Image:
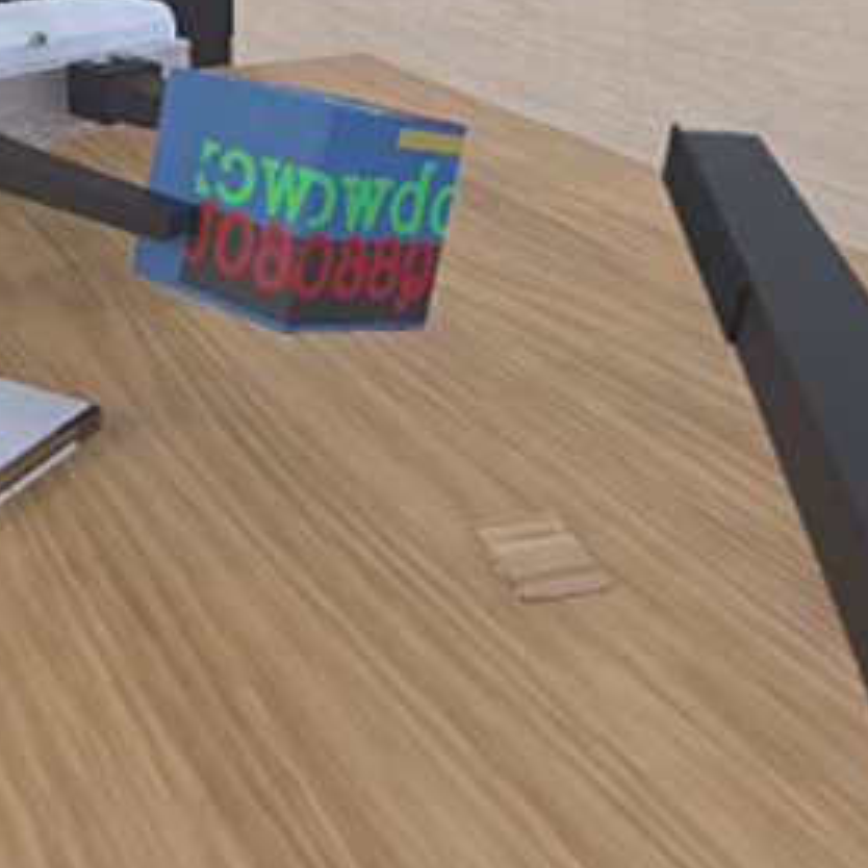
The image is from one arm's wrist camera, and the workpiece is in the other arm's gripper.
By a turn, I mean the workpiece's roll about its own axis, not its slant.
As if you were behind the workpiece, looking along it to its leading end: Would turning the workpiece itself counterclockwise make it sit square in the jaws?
no
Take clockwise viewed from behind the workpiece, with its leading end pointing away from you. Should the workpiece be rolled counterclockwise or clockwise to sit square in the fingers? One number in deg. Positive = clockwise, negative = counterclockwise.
+16
